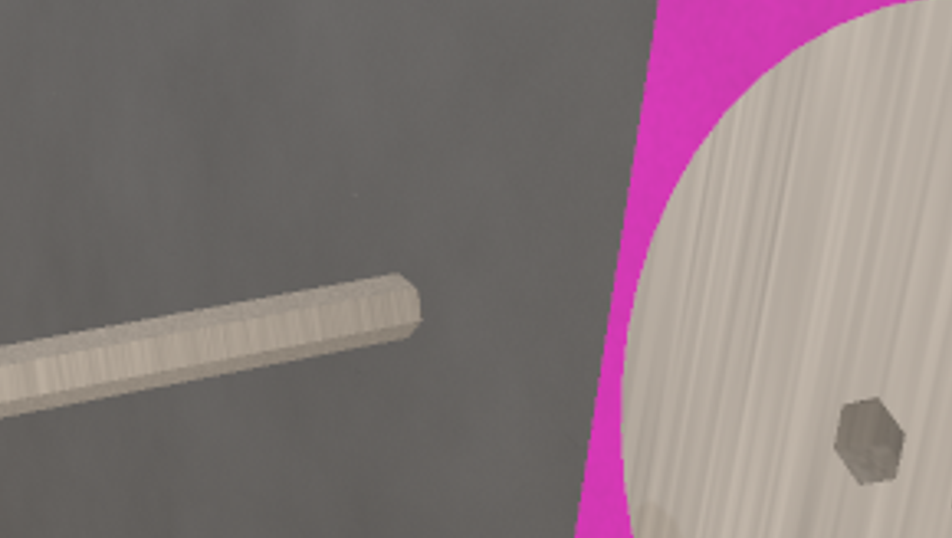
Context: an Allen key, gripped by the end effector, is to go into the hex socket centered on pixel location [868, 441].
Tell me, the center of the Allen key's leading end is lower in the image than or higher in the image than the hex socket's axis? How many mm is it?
10.5 mm higher

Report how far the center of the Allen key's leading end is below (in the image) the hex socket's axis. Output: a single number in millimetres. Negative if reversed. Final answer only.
-10.5

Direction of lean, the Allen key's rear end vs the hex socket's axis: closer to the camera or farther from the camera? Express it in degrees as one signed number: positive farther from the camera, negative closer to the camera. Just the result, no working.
1

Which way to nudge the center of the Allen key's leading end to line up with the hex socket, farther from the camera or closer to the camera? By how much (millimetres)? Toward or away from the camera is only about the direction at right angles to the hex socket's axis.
25.1 mm closer

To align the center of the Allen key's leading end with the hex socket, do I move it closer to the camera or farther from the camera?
Closer

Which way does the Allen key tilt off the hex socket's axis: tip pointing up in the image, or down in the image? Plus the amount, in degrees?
5° up

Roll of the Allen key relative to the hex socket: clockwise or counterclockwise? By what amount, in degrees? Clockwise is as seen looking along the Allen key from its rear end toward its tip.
19° counterclockwise

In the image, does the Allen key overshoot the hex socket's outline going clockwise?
No.

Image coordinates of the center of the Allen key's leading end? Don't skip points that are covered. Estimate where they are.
(406, 304)

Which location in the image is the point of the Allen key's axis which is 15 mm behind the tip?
(195, 345)

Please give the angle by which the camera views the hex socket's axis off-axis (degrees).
46

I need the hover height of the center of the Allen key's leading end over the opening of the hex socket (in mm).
10.9

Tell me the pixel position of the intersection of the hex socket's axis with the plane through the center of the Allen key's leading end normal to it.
(698, 462)

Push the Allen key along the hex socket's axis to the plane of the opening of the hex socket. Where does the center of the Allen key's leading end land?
(551, 292)
